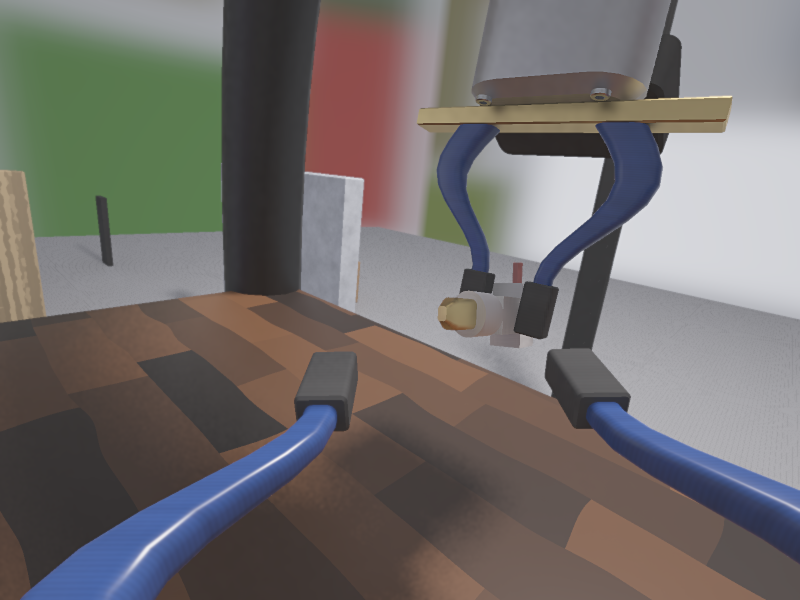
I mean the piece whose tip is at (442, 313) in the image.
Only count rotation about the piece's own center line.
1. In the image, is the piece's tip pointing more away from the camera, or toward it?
Toward
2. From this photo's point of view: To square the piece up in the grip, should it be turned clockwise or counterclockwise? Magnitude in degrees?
Clockwise, 11.2°
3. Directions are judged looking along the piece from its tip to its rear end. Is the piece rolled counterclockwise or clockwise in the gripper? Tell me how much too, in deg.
Counterclockwise, 11.2°
